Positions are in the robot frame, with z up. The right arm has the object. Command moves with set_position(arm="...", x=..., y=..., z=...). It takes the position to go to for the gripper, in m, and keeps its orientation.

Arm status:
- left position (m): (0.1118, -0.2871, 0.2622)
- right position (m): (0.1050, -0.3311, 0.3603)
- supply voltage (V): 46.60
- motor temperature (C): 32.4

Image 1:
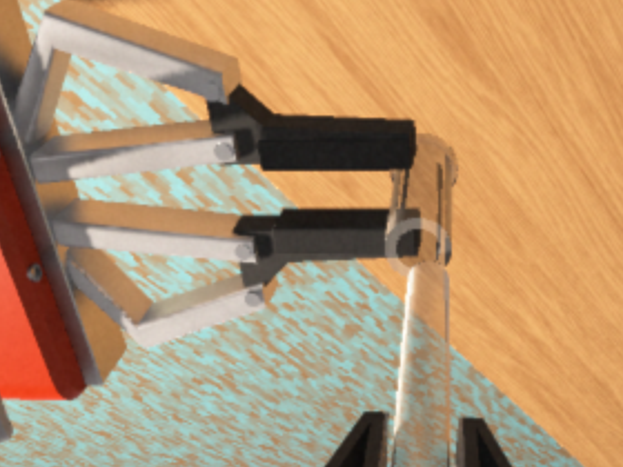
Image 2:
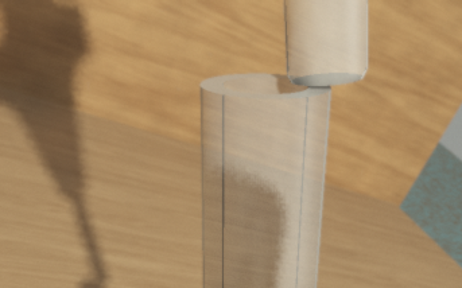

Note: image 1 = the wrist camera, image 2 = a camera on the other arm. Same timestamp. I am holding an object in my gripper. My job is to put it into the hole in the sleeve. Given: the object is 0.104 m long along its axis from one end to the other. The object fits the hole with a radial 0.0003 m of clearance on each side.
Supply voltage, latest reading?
46.60 V
